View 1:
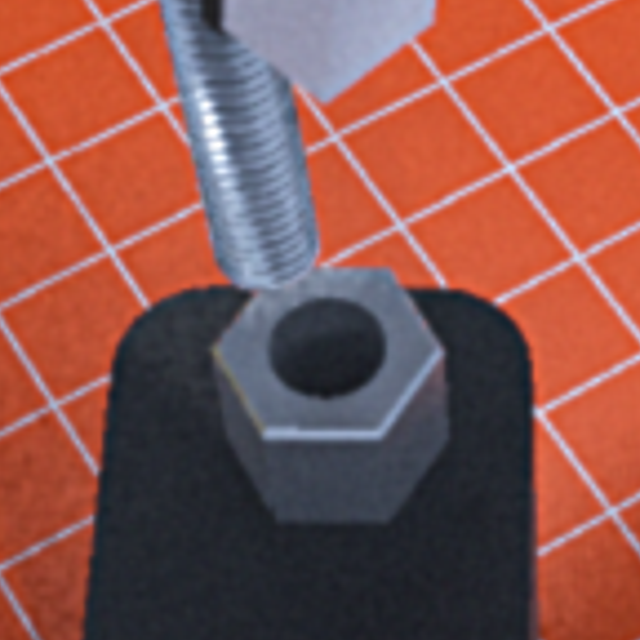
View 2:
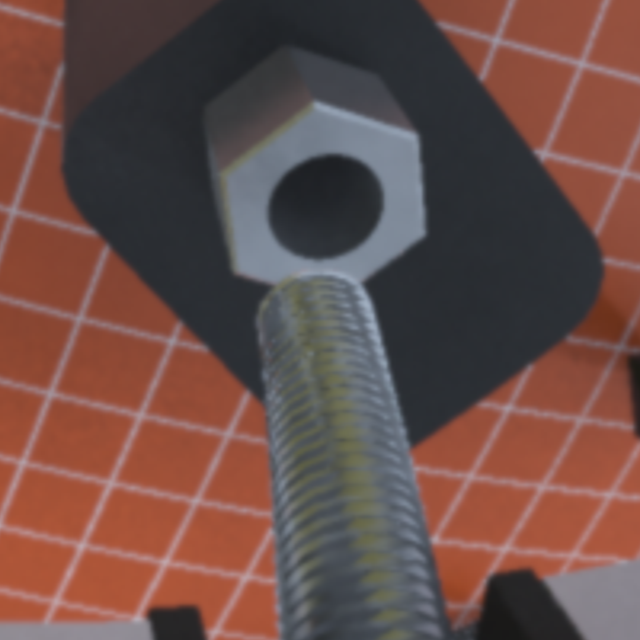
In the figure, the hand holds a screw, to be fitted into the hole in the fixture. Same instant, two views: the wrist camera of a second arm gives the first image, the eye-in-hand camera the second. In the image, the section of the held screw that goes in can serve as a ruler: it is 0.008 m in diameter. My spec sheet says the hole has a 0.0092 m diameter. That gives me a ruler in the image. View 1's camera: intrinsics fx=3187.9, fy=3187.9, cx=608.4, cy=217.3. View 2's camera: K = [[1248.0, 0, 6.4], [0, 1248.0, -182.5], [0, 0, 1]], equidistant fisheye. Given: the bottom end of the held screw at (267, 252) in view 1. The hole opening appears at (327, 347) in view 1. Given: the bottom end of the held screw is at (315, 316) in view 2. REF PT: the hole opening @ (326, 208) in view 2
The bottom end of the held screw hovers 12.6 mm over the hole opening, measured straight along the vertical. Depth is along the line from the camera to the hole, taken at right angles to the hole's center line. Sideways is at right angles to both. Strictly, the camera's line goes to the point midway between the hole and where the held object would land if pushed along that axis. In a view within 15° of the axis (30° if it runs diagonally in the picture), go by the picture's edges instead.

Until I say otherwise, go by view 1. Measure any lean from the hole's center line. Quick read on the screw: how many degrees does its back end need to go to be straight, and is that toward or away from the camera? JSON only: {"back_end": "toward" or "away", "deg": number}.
{"back_end": "toward", "deg": 6}
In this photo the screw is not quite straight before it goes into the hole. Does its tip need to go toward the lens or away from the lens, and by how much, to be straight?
Away from the lens, 6°
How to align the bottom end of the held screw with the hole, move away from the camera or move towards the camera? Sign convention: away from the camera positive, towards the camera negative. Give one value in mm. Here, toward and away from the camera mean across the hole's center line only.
-1.0
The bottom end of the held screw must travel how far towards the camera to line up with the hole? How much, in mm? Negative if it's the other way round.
+1.0
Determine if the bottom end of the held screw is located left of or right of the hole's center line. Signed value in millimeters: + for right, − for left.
-3.5
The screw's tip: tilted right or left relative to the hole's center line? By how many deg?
right, 2°
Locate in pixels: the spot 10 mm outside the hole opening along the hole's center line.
(318, 276)
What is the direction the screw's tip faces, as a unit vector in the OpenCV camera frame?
[0.04, 0.63, 0.77]
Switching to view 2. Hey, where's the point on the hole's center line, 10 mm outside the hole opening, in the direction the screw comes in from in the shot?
(353, 270)
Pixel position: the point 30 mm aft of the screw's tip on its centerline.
(361, 612)
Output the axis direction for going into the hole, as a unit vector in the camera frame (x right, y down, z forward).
[0.05, -0.15, 0.99]
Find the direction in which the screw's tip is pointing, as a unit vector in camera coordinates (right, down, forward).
[0.14, -0.11, 0.98]
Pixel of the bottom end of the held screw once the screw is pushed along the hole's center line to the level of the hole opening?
(286, 232)
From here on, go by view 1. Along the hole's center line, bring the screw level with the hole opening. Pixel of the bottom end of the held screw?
(281, 343)
